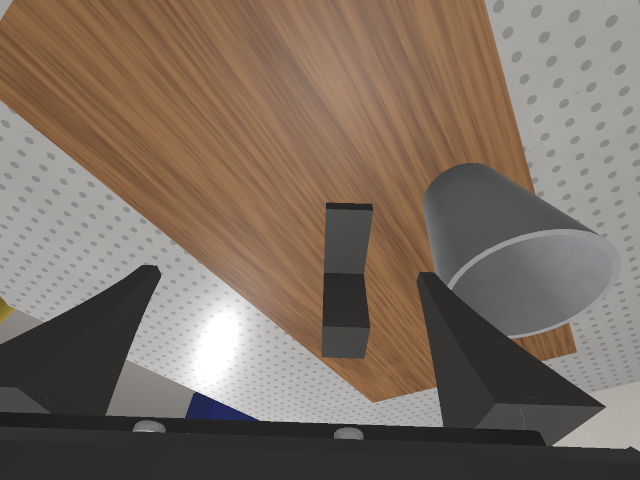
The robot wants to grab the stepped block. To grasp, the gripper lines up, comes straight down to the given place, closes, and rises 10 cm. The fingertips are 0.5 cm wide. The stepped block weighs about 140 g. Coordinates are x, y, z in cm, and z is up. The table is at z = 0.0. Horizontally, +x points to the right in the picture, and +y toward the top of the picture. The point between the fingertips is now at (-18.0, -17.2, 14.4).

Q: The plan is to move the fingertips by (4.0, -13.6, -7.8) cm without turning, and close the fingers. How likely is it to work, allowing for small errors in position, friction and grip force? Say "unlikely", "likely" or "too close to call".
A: likely
